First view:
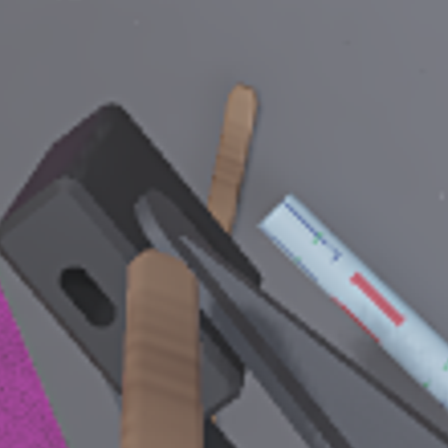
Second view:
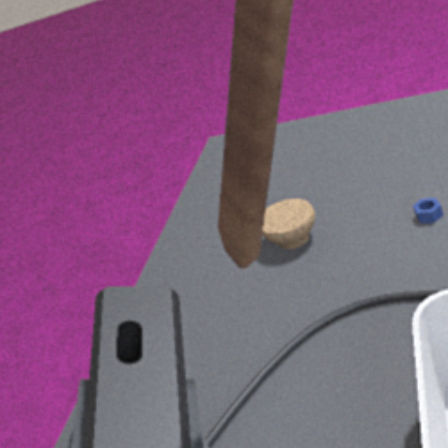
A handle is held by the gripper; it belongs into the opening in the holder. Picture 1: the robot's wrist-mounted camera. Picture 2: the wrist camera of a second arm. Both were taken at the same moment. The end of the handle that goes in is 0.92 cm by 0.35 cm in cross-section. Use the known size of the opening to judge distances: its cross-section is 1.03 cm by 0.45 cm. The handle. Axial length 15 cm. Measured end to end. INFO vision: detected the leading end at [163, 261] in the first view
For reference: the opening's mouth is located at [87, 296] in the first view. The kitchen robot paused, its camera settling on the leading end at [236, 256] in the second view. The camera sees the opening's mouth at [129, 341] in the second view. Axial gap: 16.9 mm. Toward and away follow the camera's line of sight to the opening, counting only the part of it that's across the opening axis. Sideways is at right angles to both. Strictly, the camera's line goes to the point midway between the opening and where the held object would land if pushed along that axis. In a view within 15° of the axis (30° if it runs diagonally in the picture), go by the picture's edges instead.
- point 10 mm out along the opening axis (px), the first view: [75, 324]
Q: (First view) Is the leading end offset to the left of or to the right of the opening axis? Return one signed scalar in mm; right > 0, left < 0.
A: 7.6
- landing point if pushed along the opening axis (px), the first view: [178, 218]
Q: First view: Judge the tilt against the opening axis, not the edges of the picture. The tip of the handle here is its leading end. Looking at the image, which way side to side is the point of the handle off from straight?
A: Left
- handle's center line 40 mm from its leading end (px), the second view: [258, 47]
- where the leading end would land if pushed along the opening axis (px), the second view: [230, 336]
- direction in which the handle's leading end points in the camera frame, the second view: [0.01, 0.82, 0.58]
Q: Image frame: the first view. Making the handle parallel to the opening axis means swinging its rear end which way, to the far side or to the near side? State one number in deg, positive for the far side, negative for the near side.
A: -6
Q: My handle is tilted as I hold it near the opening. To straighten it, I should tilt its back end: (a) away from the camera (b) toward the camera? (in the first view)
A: b
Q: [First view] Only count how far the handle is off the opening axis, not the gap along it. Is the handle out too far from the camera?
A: No
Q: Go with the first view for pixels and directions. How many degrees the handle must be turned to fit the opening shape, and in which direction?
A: 28° clockwise
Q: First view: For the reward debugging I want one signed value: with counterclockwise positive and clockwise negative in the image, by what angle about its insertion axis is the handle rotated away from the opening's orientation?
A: 28°
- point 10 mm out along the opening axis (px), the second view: [129, 294]
